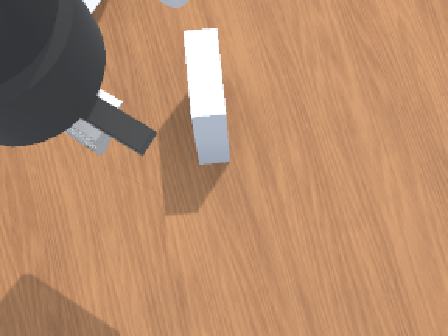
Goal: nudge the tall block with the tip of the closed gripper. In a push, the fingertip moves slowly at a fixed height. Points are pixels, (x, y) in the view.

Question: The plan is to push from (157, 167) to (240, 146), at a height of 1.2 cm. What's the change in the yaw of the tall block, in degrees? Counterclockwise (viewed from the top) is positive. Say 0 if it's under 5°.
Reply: 43
